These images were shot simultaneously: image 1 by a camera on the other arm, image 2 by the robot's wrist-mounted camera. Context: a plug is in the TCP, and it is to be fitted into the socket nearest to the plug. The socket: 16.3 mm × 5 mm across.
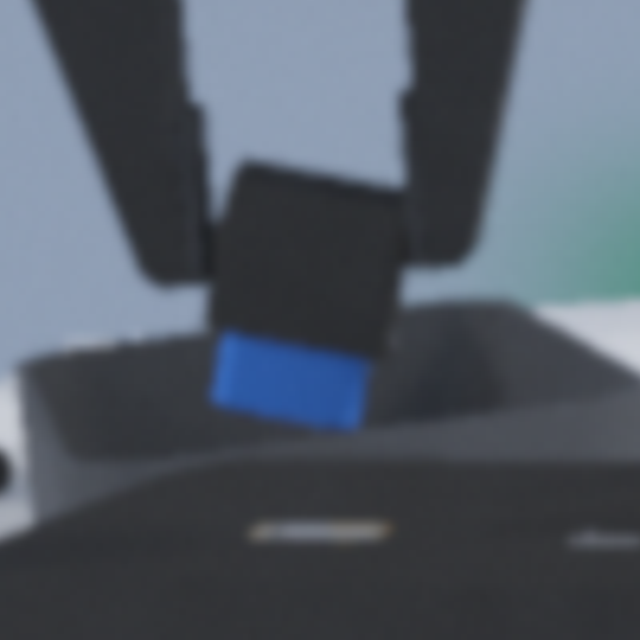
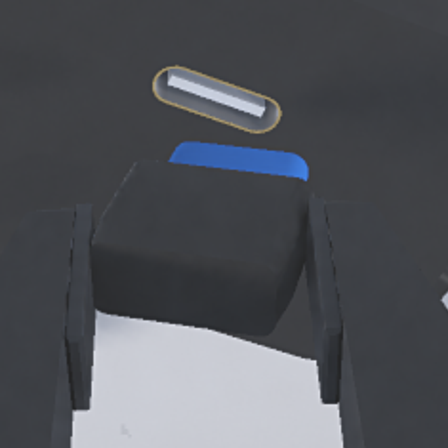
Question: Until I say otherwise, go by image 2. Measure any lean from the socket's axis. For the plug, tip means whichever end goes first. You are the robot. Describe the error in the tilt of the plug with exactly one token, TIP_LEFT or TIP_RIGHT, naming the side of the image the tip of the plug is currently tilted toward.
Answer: TIP_RIGHT
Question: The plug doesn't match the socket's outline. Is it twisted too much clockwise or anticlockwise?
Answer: anticlockwise
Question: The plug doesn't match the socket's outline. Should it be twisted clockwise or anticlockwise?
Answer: clockwise
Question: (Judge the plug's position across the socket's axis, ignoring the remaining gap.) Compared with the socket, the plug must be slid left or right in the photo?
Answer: Left
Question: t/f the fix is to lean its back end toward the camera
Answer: false
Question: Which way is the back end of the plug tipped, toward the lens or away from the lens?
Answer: Toward the lens
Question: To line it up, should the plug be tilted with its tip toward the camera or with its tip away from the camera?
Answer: Tilt it 9° with its tip toward the camera.
